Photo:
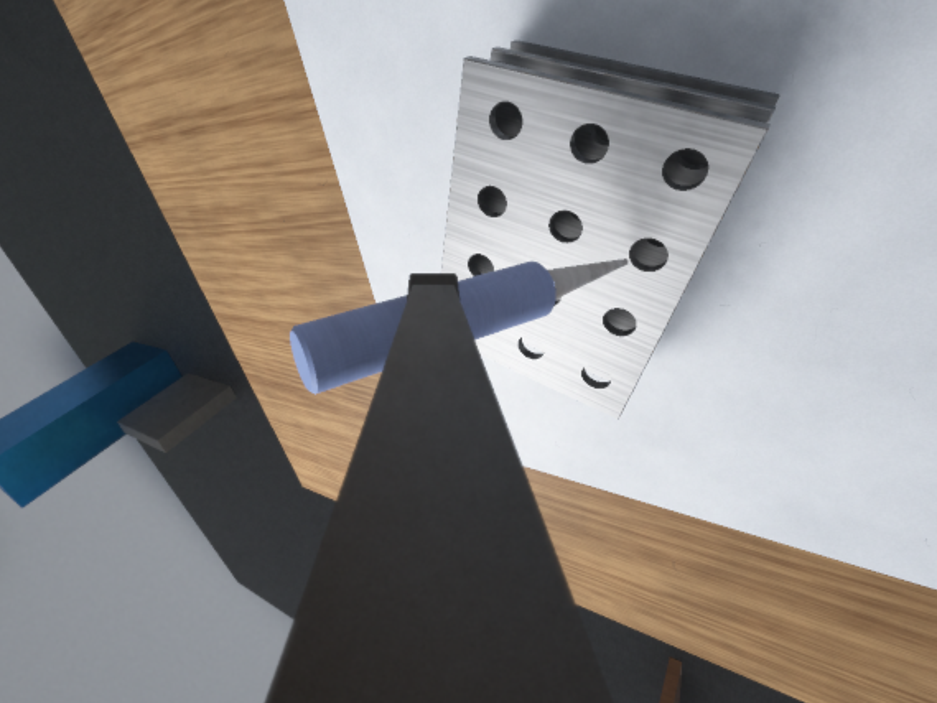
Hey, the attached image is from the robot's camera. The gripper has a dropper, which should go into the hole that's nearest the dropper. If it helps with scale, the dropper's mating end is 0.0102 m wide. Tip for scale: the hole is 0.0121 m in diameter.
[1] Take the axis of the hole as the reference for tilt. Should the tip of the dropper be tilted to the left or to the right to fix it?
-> The tip should be tilted to the left.
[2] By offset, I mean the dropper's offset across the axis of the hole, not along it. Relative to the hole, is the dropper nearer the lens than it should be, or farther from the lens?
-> Farther
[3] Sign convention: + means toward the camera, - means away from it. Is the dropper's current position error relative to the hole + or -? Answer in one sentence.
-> The error is -.
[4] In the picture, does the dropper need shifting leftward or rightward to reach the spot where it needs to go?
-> It needs shifting rightward.
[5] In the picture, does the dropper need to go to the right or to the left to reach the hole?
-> It needs to go to the right.
